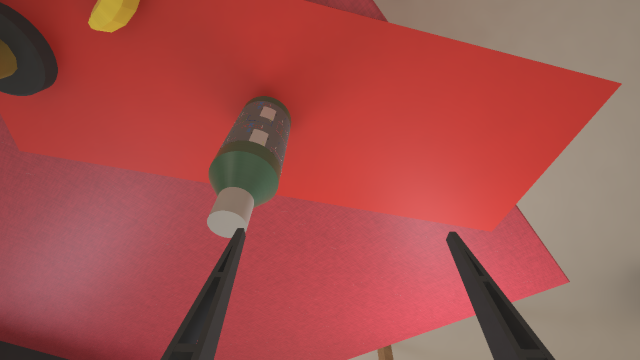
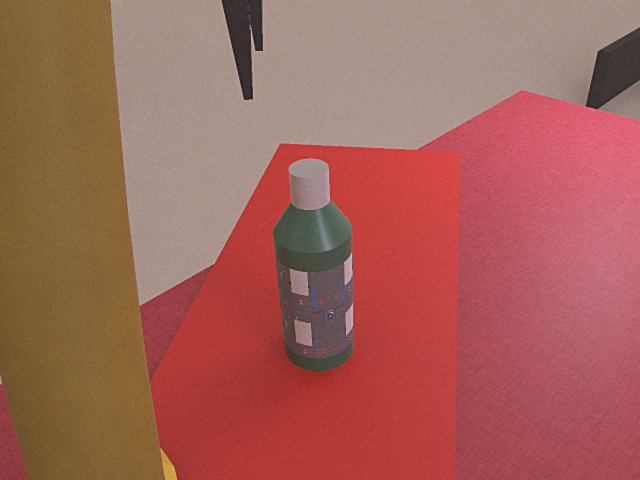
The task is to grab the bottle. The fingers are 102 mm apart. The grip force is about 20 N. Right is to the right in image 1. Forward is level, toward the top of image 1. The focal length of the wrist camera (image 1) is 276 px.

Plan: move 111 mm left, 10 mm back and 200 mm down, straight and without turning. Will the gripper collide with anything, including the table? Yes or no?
Yes
